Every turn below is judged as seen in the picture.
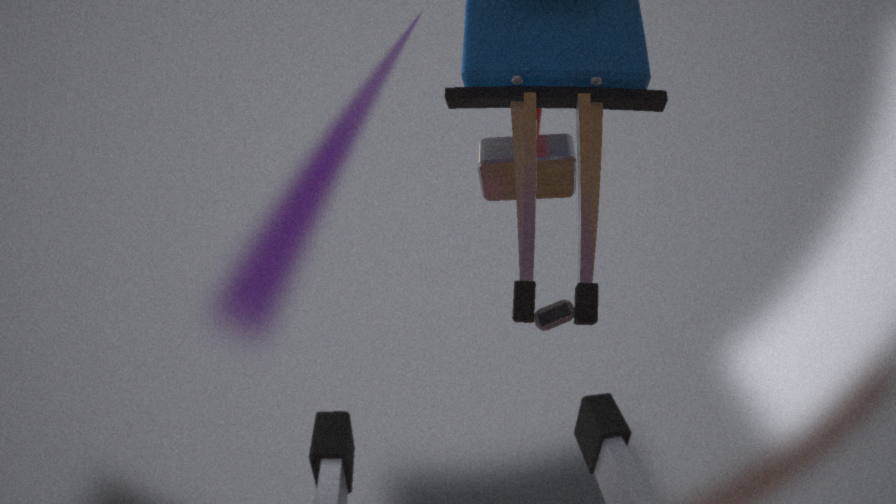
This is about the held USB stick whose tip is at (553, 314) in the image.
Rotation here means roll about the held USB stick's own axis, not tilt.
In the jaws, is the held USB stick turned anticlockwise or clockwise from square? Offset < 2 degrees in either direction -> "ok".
Anticlockwise

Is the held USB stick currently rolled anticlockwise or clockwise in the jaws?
Anticlockwise
